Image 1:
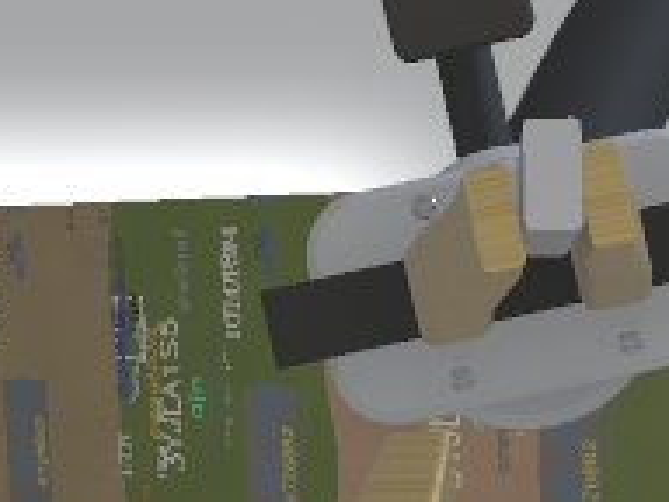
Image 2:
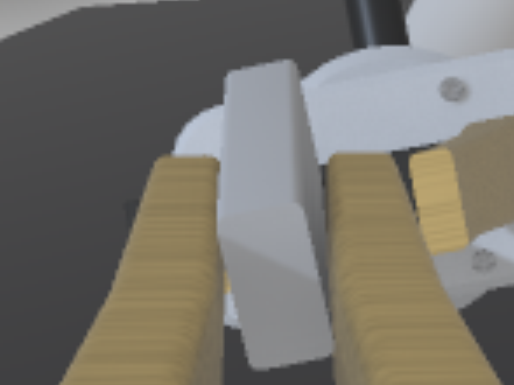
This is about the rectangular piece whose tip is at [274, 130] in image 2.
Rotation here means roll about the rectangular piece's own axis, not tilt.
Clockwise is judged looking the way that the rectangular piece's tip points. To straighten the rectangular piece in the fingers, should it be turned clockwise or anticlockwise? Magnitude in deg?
11.2° clockwise

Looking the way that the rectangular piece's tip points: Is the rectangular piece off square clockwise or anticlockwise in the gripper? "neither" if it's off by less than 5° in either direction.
anticlockwise

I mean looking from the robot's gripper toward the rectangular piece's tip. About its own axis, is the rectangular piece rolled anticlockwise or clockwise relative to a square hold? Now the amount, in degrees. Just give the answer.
11.2° anticlockwise

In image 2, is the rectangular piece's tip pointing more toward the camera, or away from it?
away

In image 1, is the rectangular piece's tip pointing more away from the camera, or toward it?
toward
